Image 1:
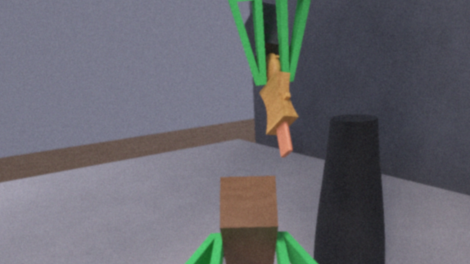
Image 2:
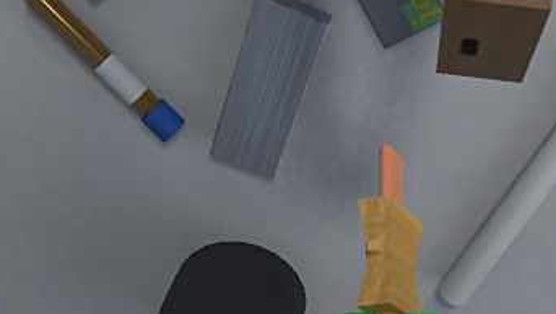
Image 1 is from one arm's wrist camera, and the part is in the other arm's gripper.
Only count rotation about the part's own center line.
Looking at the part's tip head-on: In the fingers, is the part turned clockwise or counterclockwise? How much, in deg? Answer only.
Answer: 23 degrees clockwise

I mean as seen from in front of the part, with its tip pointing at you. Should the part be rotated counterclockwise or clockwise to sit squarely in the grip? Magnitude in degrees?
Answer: 23 degrees counterclockwise

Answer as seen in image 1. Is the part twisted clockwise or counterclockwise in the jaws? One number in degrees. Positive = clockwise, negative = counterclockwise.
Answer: 23

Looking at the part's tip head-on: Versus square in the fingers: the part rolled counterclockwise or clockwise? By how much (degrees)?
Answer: 23 degrees clockwise
